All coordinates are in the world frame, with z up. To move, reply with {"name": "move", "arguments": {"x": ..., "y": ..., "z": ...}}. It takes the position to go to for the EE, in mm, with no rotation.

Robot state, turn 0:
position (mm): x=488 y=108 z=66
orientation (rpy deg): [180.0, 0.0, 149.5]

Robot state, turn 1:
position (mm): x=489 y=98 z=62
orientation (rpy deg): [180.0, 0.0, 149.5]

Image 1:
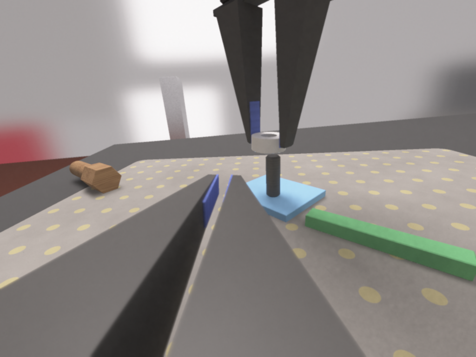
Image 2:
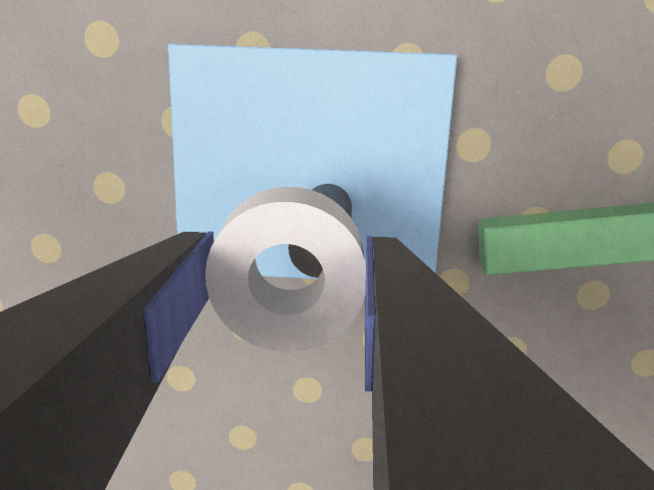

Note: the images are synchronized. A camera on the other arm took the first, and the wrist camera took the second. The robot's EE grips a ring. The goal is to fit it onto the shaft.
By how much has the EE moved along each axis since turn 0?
x=1 y=-10 z=-4
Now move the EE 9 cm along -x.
{"name": "move", "arguments": {"x": 399, "y": 98, "z": 62}}
